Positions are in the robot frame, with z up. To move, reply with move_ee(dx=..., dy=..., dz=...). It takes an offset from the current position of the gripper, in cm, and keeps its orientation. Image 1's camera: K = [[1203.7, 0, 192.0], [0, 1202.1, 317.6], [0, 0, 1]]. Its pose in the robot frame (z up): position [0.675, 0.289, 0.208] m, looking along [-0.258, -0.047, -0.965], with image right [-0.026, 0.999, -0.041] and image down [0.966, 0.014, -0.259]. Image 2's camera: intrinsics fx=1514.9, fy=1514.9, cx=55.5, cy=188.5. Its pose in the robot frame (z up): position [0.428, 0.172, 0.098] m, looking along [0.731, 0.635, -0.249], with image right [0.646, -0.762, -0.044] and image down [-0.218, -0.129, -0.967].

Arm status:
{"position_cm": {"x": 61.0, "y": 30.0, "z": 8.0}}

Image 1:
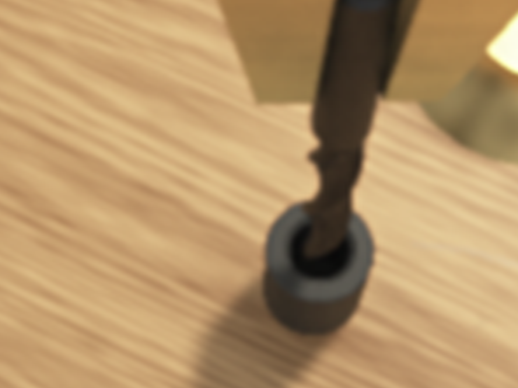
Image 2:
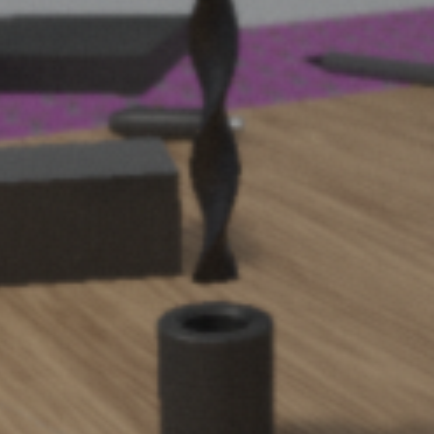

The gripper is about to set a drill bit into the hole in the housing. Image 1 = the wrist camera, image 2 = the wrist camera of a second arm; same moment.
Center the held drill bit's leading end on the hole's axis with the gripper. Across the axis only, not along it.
move_ee(dx=0.0, dy=0.0, dz=0.0)
